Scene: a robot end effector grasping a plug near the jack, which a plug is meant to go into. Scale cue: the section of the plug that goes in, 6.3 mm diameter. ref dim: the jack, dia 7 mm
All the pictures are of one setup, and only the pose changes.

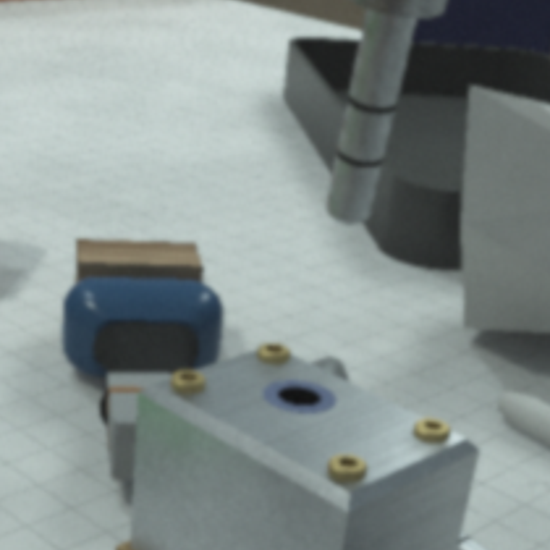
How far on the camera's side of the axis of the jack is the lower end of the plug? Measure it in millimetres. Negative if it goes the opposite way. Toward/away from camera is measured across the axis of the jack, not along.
1.3
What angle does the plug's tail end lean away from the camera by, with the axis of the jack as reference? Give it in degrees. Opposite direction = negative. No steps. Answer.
-9
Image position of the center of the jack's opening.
(299, 396)
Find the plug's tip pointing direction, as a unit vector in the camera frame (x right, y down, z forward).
[-0.12, 0.73, 0.67]

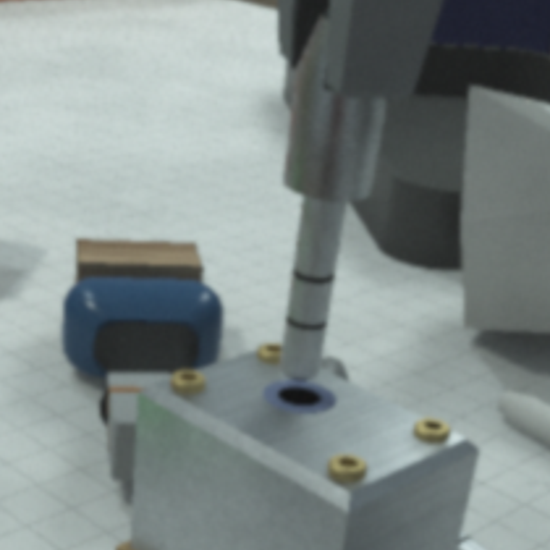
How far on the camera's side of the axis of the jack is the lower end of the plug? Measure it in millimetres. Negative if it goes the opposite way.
-1.6
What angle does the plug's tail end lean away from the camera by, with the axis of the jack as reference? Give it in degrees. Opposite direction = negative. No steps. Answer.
-2
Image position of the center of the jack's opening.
(299, 396)
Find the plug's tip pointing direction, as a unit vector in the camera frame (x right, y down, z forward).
[-0.09, 0.81, 0.57]

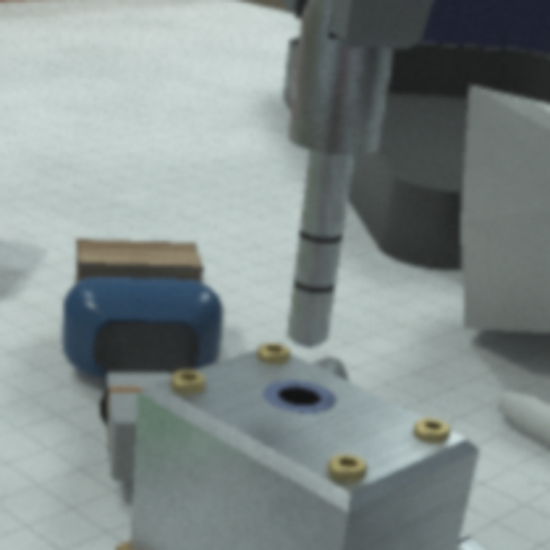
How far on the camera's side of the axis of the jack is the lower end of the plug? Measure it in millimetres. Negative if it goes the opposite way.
0.0
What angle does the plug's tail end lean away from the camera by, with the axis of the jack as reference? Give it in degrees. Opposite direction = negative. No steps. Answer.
0
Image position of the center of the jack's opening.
(299, 396)
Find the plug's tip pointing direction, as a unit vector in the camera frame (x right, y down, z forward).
[-0.07, 0.84, 0.54]

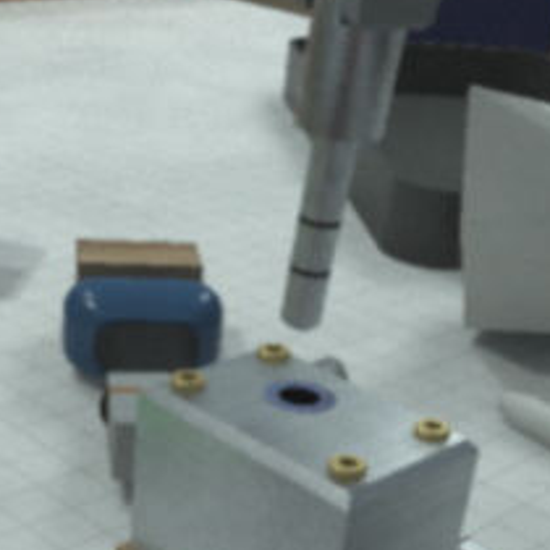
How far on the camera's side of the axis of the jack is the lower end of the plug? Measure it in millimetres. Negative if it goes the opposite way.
-1.9
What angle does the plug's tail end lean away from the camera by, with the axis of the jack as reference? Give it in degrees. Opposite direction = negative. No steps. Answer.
-2
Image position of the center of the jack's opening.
(299, 396)
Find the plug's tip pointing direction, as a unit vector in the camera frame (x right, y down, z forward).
[-0.13, 0.81, 0.57]
